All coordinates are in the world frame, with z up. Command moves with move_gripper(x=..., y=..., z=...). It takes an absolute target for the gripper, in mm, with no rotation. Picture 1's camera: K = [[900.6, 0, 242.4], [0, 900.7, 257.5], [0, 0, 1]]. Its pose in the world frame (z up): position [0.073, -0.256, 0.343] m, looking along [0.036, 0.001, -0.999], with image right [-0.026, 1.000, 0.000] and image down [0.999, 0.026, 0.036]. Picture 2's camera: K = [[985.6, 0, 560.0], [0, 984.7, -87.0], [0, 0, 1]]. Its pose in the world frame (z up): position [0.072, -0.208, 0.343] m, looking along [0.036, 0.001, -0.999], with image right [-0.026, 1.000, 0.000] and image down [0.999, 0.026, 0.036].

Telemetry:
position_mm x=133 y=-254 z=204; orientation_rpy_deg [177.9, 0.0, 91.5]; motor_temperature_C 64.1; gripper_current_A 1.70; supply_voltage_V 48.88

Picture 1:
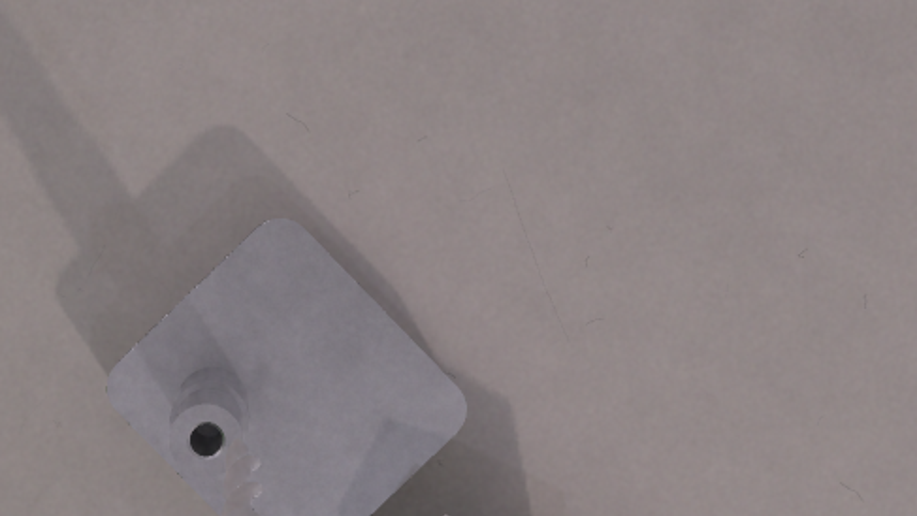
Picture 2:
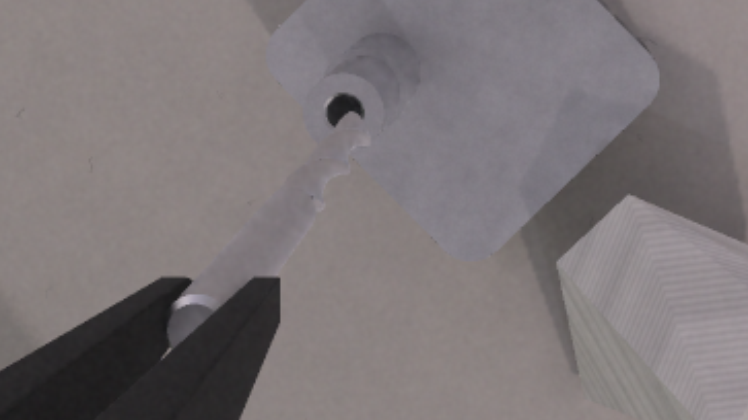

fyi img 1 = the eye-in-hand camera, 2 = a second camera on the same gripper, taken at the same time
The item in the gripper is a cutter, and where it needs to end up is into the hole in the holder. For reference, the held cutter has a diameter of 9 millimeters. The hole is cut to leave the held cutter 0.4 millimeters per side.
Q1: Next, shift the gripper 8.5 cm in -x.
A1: move_gripper(x=48, y=-254, z=204)

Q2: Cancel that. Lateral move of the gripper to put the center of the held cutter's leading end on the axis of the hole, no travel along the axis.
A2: move_gripper(x=138, y=-265, z=204)
